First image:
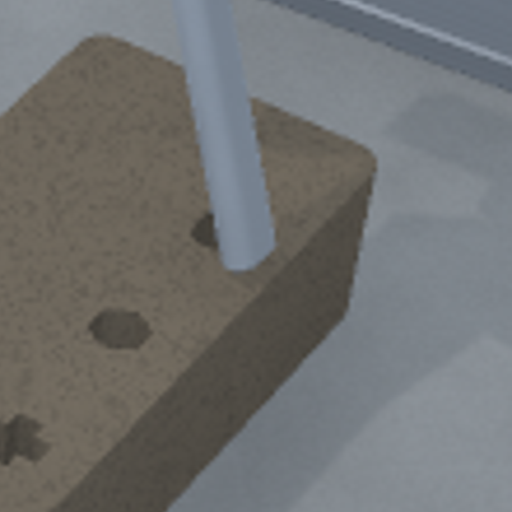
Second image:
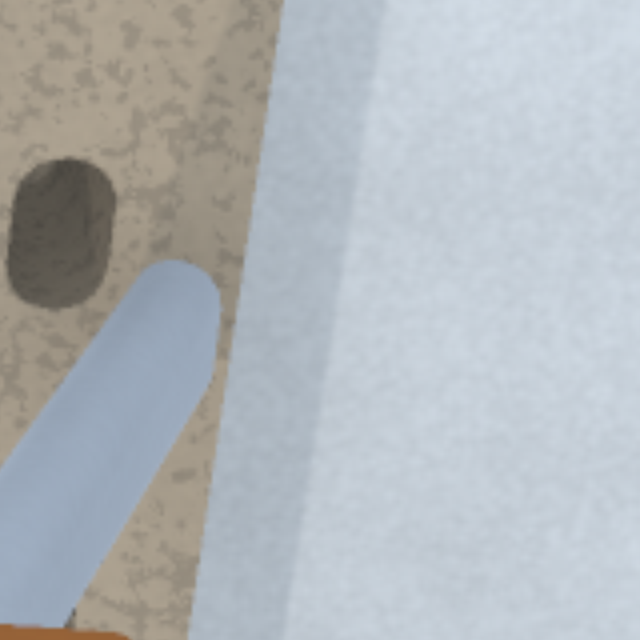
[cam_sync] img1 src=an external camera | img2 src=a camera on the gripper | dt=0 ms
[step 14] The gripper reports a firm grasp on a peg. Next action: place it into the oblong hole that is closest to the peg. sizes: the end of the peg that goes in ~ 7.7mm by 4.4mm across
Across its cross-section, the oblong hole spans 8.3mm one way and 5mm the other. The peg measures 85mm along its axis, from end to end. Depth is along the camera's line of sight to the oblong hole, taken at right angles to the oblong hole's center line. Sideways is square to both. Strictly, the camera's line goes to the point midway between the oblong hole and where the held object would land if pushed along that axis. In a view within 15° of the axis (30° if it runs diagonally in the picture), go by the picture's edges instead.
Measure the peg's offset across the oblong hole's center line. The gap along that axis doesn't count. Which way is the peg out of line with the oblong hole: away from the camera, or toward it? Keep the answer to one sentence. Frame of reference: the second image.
It is out of line away from the camera.

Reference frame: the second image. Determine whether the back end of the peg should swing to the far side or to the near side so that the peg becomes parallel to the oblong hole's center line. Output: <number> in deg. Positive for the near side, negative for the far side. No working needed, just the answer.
-13

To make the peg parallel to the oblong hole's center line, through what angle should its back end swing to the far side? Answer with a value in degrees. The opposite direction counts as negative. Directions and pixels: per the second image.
+13

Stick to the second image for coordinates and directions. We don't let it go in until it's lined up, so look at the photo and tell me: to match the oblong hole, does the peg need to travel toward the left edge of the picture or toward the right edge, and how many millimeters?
Toward the left edge, 3 mm

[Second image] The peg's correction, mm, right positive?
-3 mm
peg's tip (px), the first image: (250, 257)
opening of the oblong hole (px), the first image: (221, 226)
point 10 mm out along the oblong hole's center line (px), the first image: (232, 158)
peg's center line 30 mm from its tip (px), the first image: (204, 17)
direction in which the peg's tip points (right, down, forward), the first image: [0.25, 0.85, 0.46]
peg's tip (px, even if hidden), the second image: (174, 329)
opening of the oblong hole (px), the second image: (61, 235)
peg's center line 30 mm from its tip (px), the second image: (35, 540)
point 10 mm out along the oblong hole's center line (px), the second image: (91, 314)
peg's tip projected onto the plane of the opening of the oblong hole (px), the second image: (170, 319)
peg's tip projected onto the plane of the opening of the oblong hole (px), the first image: (248, 265)
